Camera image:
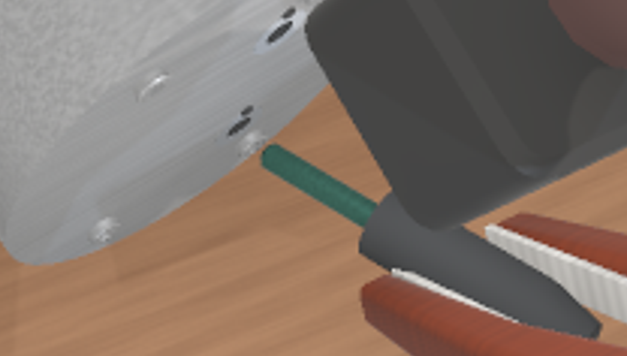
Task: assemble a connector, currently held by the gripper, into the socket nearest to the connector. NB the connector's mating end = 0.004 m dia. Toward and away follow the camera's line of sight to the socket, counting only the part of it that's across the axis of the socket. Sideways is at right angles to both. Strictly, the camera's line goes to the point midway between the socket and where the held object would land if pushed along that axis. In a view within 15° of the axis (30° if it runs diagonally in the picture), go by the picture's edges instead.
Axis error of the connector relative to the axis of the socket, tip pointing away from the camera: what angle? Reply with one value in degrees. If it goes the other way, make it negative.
6
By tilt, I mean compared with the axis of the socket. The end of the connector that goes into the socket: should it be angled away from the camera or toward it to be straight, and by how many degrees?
Toward the camera, 6°
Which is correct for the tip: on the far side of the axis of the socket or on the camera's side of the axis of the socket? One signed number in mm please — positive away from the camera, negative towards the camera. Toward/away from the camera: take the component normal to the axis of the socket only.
-1
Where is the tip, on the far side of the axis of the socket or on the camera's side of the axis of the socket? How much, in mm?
1 mm to the camera's side
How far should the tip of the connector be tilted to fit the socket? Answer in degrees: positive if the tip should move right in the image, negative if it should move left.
+19°
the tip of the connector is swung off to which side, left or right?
left
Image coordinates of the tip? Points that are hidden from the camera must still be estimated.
[265, 153]
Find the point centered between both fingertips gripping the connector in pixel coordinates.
[445, 266]
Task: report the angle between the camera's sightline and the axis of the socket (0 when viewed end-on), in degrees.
75
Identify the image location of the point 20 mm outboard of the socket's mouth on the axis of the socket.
[333, 238]
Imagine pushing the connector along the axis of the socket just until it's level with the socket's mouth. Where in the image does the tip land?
[240, 123]
